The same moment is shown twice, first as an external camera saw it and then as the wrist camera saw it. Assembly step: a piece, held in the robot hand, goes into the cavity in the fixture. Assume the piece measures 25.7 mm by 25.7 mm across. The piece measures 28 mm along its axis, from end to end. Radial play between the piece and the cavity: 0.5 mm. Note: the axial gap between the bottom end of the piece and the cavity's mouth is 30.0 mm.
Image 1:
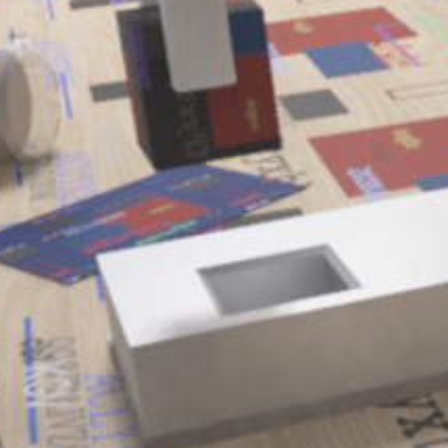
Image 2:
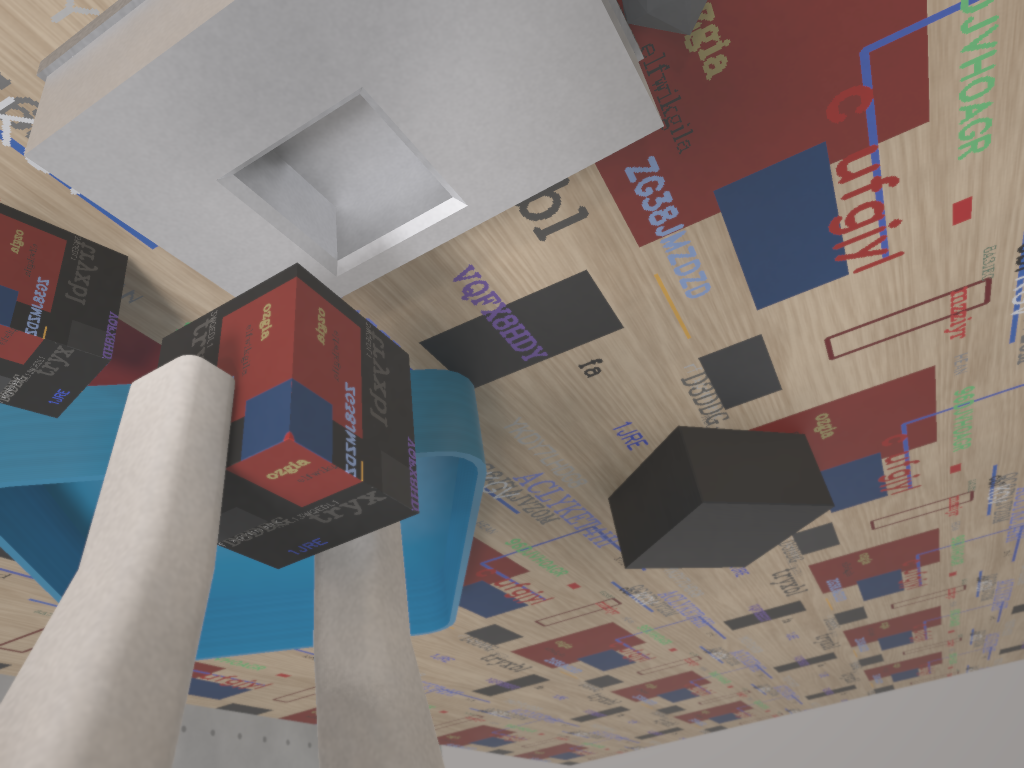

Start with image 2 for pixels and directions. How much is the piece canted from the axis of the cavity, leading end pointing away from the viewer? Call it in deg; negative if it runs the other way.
2
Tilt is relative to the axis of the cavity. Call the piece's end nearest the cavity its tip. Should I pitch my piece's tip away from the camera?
No.
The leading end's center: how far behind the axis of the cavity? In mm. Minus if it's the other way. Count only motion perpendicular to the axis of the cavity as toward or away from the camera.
4
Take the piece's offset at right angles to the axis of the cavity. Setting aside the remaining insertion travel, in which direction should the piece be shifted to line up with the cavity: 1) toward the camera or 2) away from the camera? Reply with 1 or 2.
1
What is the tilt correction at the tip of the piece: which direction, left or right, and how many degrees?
Left, 2°
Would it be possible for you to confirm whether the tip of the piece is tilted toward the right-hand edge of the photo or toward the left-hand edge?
It is tilted toward the right-hand edge.
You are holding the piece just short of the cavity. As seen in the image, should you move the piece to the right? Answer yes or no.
Yes
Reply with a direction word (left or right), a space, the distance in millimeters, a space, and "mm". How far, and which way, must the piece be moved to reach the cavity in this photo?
right 9 mm
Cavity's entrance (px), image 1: (277, 278)
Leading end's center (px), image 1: (208, 147)
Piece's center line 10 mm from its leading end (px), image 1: (200, 99)
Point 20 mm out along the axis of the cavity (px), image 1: (264, 188)
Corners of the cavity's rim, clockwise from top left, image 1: (203, 269), (322, 246), (354, 286), (227, 312)
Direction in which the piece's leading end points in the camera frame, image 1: [0.10, 0.94, 0.33]
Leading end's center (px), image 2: (291, 346)
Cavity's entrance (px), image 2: (347, 193)
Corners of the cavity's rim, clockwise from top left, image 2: (232, 182), (360, 101), (453, 204), (337, 267)
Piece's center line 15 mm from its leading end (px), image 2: (287, 428)
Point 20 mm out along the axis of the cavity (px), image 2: (352, 280)
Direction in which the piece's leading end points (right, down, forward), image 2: [-0.13, -0.80, 0.59]
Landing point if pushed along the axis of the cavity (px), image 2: (292, 209)
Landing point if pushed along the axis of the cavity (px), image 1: (228, 282)
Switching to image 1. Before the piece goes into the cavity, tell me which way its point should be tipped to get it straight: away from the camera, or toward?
Away
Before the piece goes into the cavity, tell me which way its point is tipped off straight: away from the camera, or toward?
Toward
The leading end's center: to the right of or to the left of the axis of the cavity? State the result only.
Left
